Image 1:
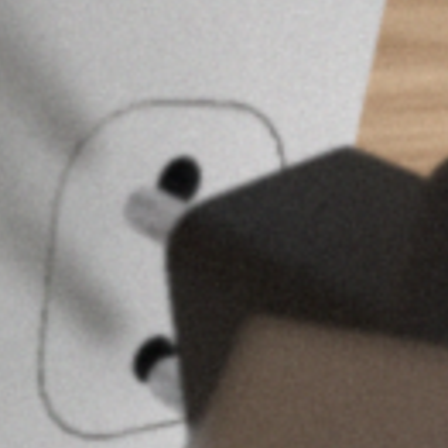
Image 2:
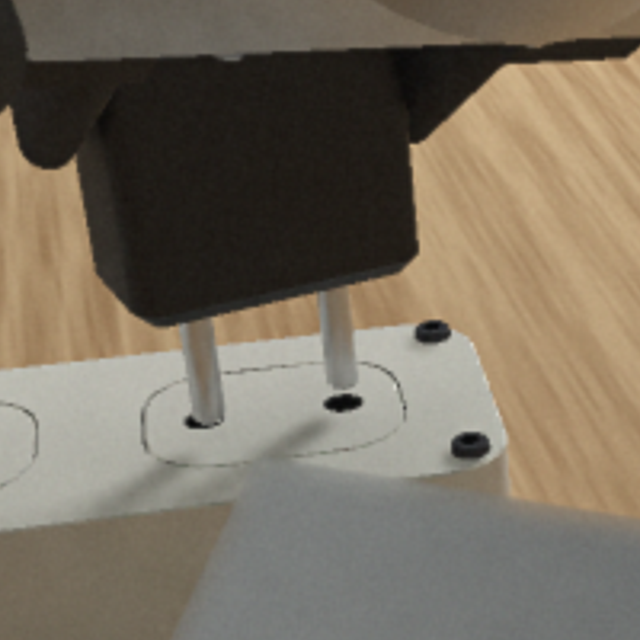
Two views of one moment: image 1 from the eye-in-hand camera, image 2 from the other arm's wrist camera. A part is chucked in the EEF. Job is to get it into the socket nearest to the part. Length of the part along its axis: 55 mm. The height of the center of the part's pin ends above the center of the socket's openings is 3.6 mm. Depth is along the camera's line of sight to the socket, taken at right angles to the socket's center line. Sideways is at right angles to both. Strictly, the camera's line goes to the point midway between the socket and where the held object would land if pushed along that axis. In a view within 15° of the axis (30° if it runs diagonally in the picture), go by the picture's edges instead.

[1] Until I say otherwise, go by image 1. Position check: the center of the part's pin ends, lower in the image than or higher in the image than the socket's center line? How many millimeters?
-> Lower, 2.6 mm

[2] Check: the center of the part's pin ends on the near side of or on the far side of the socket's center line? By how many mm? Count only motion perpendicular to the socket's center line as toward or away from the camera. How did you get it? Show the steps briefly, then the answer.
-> Image 1: tip at (151, 295), socket at (165, 273)
Image 2: tip at (277, 400), socket at (274, 411)
Let g be the gap along the axis, d the offset away from image 1's camera, and s the offset downward in image 1
s ≈ 2.6 mm
In image 1 it looks -0.1 mm out along the axis: 0.66 g + 0.75 d - 0.01 s = -0.1
In image 2 it looks 1.3 mm out along the axis: 0.89 g + 0.39 d - 0.22 s = 1.3
Solving: g = 3.5 mm, d = -3.2 mm
Answer: Near side, 3.2 mm

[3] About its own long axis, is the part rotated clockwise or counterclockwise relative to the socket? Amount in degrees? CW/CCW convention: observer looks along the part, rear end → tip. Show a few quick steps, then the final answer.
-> Across its tip, its midline runs from (133, 303) to (168, 287)
Matched to the socket, that would run from (133, 297) to (168, 293)
So it's rolled about 17° counterclockwise
Answer: Counterclockwise, 17 degrees
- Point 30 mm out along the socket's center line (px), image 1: (366, 395)
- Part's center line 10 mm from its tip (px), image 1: (211, 334)
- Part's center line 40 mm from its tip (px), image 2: (240, 118)
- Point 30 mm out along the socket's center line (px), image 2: (247, 208)
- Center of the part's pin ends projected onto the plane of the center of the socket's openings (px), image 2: (280, 424)
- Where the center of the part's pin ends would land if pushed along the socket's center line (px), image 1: (131, 282)
